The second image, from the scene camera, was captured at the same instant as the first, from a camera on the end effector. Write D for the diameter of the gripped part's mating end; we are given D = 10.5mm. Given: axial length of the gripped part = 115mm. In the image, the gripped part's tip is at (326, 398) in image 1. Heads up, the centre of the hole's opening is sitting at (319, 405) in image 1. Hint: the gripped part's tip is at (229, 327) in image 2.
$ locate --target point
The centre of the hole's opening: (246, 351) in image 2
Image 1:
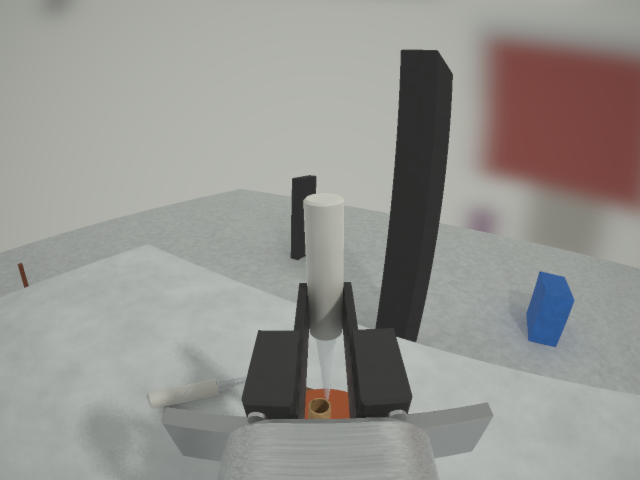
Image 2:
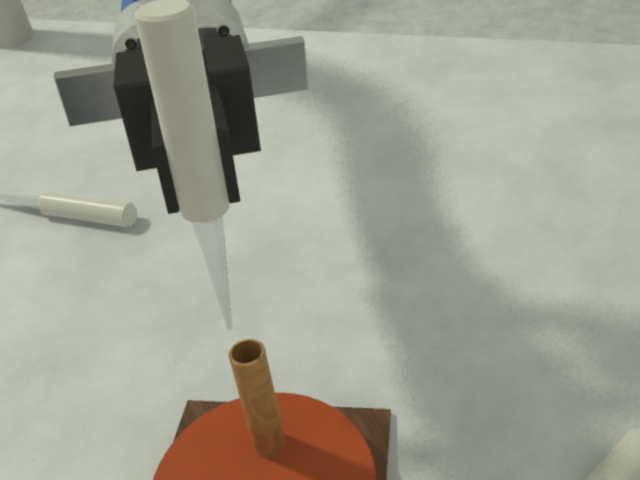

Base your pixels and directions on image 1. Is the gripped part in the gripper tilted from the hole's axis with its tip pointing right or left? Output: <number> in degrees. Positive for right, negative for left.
2

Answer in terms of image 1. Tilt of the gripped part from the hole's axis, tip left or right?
right

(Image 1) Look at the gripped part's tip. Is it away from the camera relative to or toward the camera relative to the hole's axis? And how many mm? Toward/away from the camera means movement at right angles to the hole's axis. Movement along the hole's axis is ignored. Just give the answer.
toward, 2 mm

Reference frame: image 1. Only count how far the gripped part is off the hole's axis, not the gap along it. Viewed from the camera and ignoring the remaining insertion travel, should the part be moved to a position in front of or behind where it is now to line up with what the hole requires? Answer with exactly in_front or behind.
behind

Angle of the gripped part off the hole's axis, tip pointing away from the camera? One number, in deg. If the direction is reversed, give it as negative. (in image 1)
1
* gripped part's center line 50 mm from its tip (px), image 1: (326, 333)
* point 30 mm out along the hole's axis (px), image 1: (320, 373)
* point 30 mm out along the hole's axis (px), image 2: (231, 291)
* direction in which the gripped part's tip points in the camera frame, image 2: [0.07, 0.79, 0.61]
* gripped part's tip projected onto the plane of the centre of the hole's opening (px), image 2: (235, 349)
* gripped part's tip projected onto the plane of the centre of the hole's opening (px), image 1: (326, 409)

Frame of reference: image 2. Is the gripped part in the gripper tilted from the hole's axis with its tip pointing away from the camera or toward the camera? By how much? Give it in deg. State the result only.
0°

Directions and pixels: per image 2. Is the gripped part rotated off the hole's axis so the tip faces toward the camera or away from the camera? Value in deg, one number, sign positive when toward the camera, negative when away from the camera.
0
